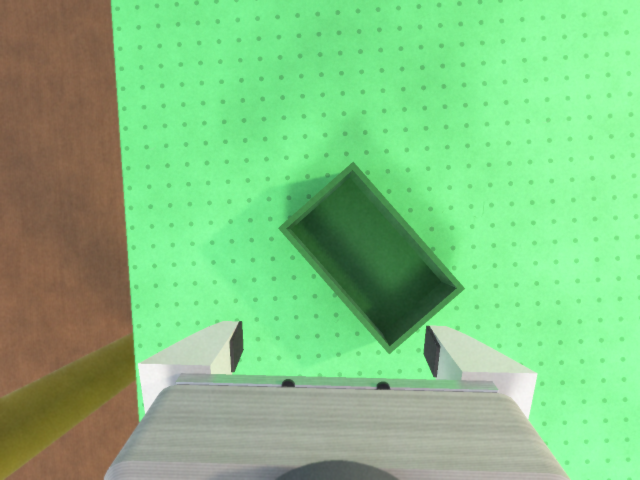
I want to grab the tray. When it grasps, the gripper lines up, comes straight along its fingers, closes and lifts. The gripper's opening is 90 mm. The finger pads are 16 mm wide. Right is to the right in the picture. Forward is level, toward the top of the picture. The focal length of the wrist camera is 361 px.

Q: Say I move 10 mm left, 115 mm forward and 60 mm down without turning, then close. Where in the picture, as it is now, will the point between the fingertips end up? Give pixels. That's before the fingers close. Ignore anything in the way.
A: (317, 137)

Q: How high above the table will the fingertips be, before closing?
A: 41 mm

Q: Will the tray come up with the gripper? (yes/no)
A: no
